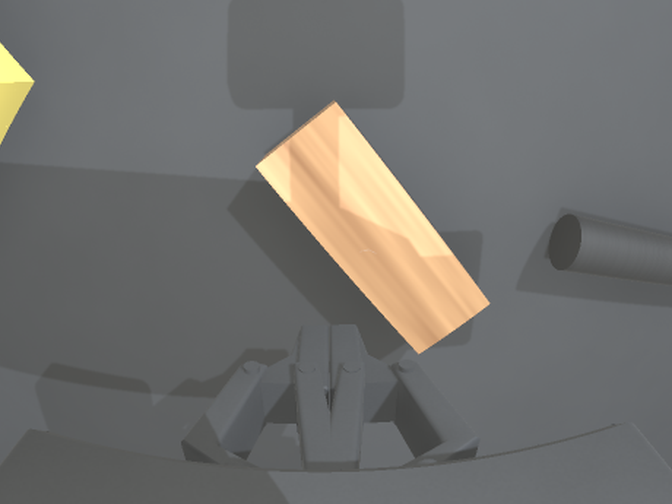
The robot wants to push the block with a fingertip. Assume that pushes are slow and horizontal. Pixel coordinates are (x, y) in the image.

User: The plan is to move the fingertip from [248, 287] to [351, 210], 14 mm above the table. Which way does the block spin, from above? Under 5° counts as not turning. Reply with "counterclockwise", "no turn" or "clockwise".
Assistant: clockwise
